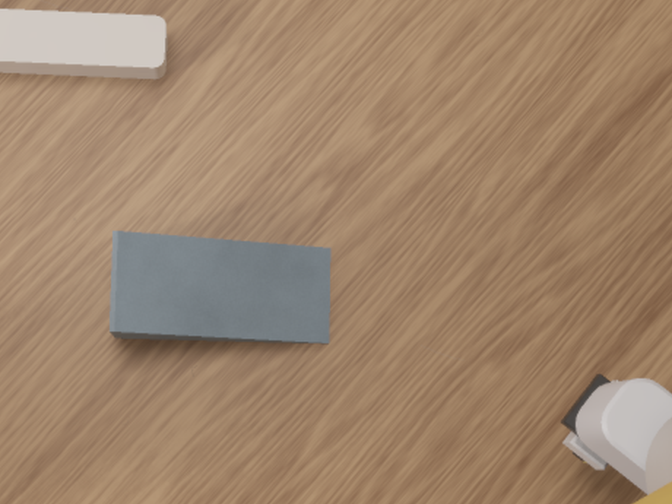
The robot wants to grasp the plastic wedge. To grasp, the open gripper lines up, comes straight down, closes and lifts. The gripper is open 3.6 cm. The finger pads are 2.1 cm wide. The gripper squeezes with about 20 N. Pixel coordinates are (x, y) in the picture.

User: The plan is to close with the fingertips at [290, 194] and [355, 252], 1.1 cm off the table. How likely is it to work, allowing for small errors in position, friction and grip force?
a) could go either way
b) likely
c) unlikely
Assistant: c
